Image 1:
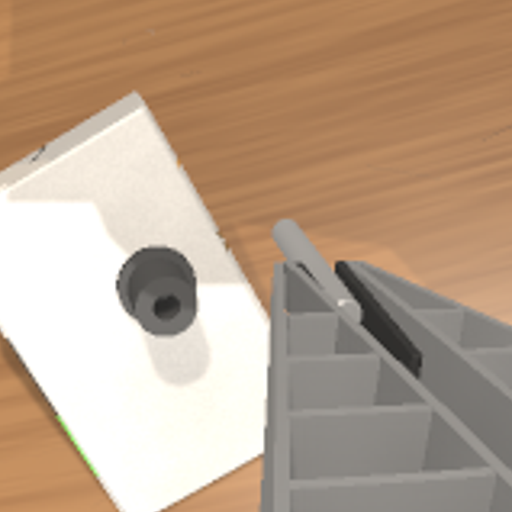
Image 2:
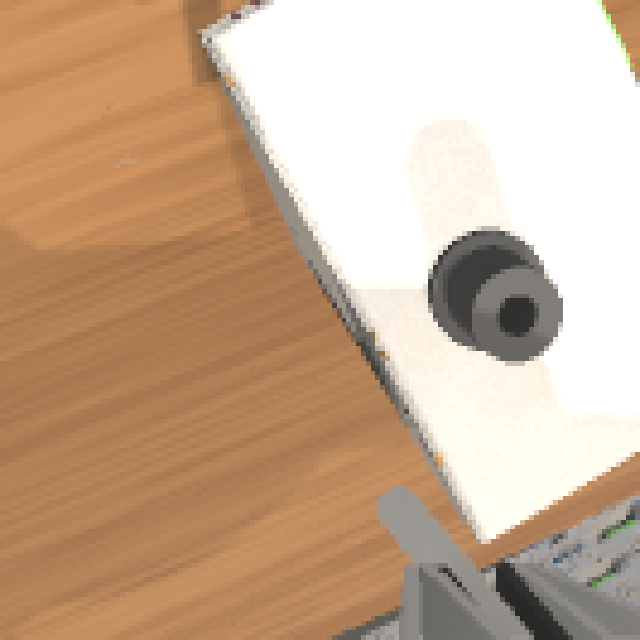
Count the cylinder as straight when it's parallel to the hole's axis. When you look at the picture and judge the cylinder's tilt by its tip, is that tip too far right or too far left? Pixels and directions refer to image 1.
The tip is too far right.
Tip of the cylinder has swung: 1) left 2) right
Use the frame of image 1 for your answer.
2
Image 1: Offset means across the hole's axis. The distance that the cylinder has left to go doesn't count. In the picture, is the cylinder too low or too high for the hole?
It's too high in the picture.
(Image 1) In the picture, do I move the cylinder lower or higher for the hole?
Move it lower in the picture.
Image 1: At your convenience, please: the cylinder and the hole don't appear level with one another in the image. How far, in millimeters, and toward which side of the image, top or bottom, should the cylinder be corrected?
Toward the bottom, 20 mm
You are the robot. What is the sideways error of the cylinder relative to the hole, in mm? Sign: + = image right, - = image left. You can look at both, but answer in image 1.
+19 mm
